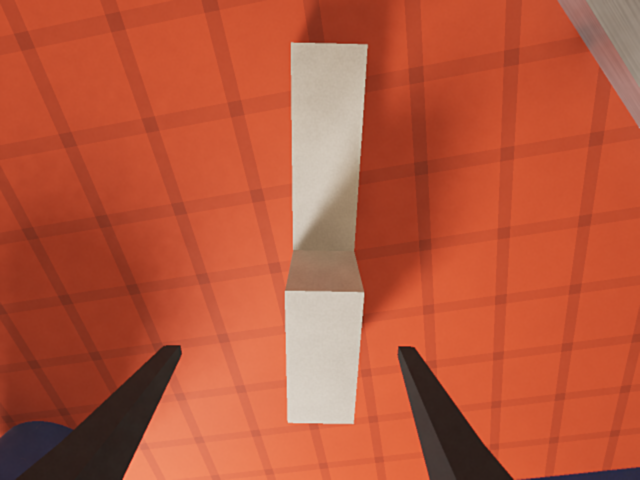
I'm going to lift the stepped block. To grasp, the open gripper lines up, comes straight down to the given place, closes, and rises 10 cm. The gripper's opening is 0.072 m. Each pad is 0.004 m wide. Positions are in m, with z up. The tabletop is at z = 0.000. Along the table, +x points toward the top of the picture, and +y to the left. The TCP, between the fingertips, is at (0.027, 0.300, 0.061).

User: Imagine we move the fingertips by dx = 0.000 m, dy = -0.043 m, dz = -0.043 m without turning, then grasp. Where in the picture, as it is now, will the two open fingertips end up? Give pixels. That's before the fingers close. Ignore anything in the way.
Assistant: (312, 285) and (469, 286)

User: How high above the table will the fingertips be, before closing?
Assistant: 0.018 m

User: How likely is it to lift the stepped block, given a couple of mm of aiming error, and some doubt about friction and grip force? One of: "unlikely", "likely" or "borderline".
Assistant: unlikely

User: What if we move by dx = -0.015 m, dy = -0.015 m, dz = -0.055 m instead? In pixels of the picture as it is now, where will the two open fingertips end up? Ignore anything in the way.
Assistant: (260, 298) and (400, 299)

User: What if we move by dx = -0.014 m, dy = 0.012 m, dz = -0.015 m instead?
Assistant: (171, 351) and (355, 352)

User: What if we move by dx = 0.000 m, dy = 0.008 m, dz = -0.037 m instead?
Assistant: (197, 291) and (359, 292)

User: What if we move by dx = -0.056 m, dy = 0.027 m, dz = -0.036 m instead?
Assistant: (175, 389) and (318, 390)

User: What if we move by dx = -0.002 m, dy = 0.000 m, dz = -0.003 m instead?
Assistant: (186, 347) and (394, 348)

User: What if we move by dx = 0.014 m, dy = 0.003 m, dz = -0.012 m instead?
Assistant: (181, 294) and (386, 295)

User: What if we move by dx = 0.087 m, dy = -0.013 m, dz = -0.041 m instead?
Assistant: (225, 70) and (430, 71)
